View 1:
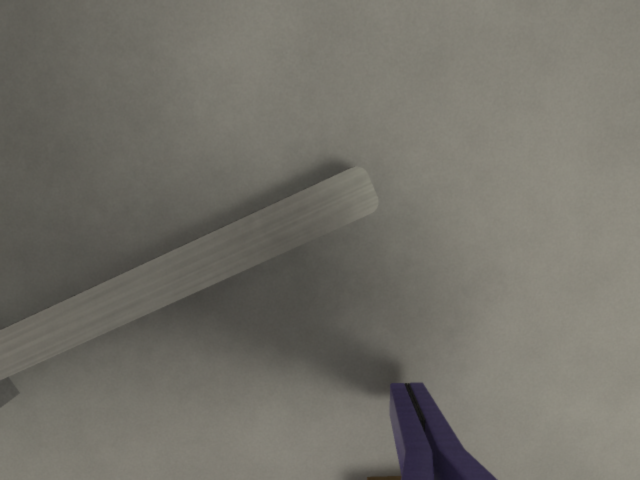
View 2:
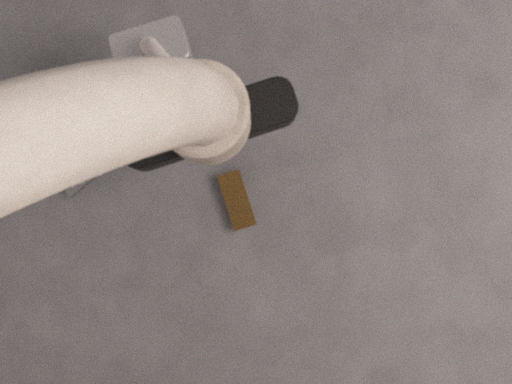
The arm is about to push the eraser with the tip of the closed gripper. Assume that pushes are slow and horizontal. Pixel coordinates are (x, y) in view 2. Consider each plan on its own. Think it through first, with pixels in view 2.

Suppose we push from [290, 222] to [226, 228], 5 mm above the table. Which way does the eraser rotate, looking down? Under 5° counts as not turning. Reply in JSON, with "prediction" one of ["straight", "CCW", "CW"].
Center of mass: [236, 200]
Looking along the push, its line passes 27 mm left of the center of mass.
Pushing on the left turns it clockwise.
Answer: {"prediction": "CW"}

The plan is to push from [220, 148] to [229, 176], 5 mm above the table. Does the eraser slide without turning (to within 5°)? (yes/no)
Center of mass: [236, 200]
The line of the push goes through the center of mass.
That leaves almost no lever to turn it.
Answer: yes
